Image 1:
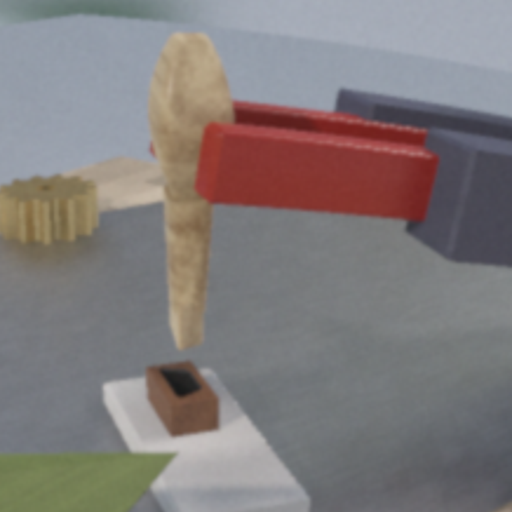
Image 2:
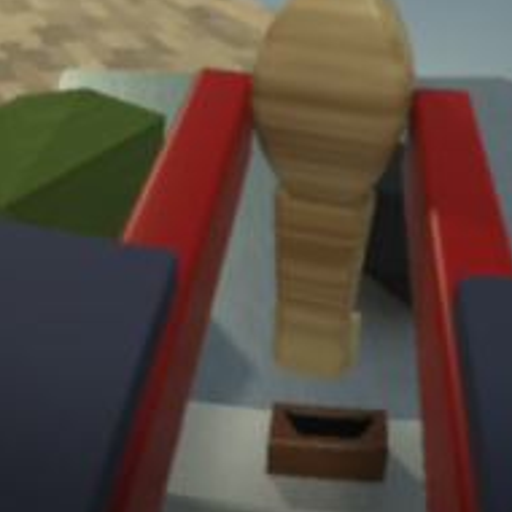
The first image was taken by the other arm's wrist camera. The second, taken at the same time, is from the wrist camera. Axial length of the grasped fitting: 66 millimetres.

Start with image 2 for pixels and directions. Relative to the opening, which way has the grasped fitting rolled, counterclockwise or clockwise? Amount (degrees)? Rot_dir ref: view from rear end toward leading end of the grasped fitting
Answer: 10 deg clockwise
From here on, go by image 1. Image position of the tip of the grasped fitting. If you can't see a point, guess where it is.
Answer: (186, 336)
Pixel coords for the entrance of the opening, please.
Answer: (181, 381)
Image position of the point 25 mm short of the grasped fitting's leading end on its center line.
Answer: (187, 229)
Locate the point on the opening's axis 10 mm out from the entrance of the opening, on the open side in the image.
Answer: (181, 341)
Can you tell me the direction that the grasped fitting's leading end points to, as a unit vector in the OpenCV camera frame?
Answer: [-0.03, 0.85, 0.53]
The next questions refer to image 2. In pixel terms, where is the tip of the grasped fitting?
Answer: (309, 365)
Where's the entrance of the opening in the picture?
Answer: (329, 425)
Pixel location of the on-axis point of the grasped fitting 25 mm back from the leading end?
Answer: (320, 239)
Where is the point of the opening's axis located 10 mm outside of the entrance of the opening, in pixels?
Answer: (334, 383)
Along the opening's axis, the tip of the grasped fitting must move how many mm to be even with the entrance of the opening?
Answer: 13.3 mm
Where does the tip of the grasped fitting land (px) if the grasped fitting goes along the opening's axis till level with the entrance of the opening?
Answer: (304, 422)
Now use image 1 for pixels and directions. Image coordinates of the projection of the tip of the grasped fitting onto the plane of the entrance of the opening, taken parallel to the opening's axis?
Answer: (186, 389)
